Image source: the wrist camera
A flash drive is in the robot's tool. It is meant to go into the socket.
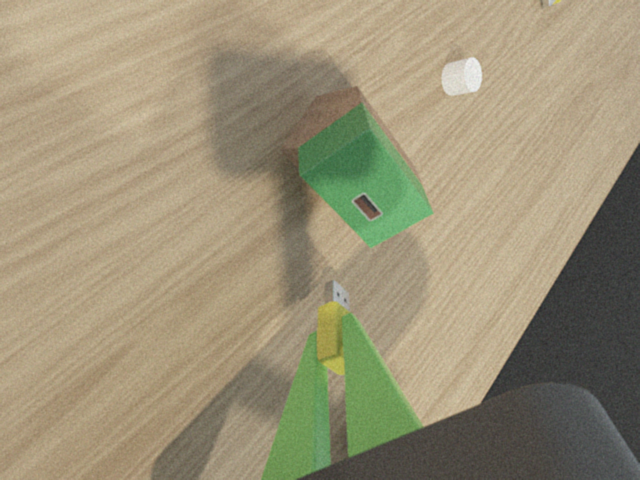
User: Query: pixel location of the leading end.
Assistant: (337, 288)

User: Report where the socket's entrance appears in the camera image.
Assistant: (367, 207)

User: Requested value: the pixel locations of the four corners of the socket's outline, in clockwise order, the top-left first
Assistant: (352, 200), (363, 193), (381, 213), (370, 220)

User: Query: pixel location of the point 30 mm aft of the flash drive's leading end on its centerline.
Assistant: (338, 353)

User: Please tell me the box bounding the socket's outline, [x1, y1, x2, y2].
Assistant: [352, 193, 381, 220]

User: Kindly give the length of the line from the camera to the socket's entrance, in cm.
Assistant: 15.9 cm

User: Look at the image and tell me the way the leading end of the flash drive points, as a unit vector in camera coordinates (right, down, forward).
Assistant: [0.02, -0.73, 0.68]

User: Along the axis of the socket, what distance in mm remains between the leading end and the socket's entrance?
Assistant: 8.3 mm

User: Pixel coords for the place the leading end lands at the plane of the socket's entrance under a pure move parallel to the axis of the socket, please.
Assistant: (335, 273)

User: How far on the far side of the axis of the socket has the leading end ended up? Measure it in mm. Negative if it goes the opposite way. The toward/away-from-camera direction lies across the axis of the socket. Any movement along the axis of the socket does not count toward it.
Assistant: 33.9

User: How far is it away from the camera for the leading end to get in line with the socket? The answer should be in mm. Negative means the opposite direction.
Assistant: -33.9

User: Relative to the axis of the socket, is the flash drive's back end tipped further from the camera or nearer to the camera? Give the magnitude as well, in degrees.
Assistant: Further, 3°

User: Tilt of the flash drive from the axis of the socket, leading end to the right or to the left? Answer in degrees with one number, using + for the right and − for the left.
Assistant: 5

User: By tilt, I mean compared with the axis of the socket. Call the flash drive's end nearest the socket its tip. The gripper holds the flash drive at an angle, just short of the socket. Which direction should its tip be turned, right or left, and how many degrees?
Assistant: Left, 5 degrees

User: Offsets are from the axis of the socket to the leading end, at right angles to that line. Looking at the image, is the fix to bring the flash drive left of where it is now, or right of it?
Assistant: The fix is to bring it right.

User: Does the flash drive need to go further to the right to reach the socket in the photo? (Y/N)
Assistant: Y

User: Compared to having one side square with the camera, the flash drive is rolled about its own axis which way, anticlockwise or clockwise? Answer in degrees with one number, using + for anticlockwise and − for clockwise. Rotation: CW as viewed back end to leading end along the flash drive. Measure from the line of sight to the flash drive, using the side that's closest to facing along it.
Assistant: 34
